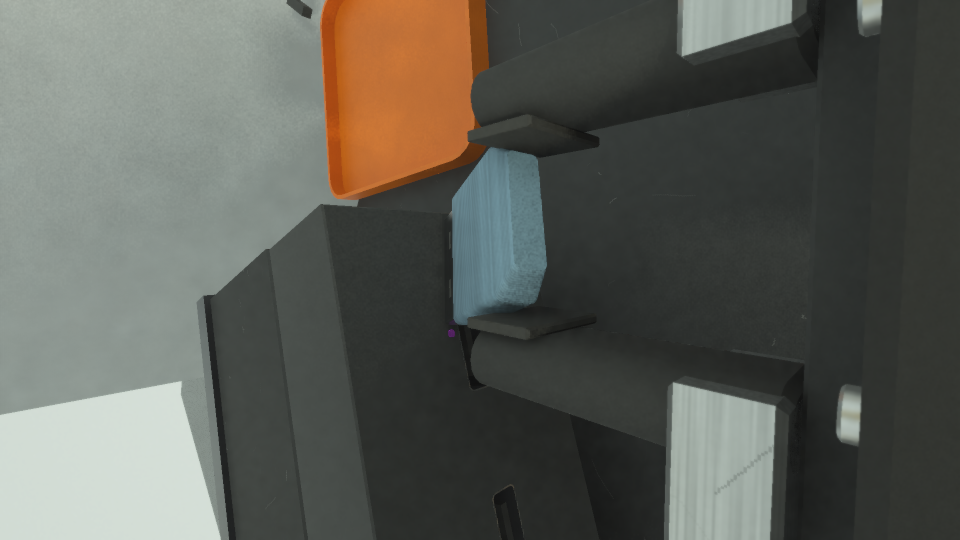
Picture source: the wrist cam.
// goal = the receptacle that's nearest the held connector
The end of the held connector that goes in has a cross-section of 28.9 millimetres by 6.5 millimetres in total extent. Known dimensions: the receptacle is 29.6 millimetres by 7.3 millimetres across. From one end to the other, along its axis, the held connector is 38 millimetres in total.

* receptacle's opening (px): [469, 329]
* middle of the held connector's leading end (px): [456, 270]
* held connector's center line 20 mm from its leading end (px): [487, 242]
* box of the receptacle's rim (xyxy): [447, 274, 491, 390]
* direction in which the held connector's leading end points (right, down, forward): [-0.37, 0.31, 0.88]
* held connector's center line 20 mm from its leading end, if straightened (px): [512, 248]
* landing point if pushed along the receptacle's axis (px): [452, 271]
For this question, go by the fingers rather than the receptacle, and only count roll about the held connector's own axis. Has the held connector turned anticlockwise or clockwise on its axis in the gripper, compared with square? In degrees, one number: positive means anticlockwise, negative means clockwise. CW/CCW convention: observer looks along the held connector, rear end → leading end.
-7.4
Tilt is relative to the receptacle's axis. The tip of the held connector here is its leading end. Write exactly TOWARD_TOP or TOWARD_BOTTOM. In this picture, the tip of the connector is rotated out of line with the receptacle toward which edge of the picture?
TOWARD_BOTTOM
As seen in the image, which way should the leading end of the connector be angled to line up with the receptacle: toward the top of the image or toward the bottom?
top
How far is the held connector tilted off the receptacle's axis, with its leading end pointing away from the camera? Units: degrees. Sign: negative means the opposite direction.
+18.3
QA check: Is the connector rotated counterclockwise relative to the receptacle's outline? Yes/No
No
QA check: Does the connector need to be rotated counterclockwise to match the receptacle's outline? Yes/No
Yes
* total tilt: 19.6 degrees
